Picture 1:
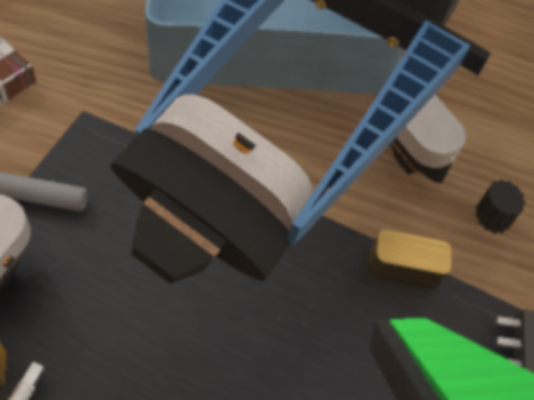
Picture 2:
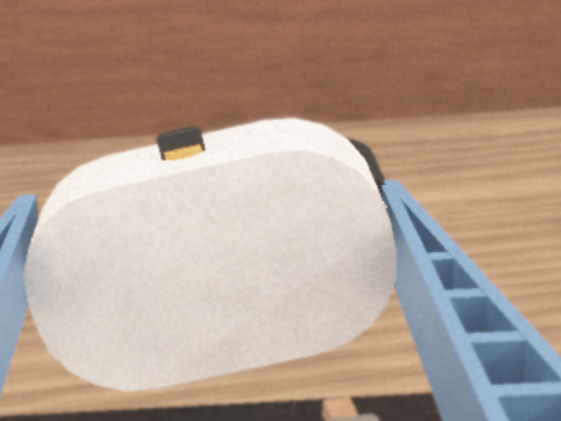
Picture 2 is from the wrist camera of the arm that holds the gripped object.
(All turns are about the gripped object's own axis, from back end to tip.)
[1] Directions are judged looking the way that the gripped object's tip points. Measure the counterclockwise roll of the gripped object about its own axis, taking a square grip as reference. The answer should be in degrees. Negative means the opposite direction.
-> +11.0
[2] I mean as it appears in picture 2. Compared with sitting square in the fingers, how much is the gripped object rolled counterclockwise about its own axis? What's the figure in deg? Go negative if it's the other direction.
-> +11.0
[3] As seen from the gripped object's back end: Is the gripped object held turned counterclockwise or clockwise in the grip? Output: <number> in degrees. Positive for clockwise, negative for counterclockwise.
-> -11.0
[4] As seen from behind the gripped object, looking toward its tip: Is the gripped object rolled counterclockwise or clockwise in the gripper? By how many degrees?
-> 11.0° counterclockwise
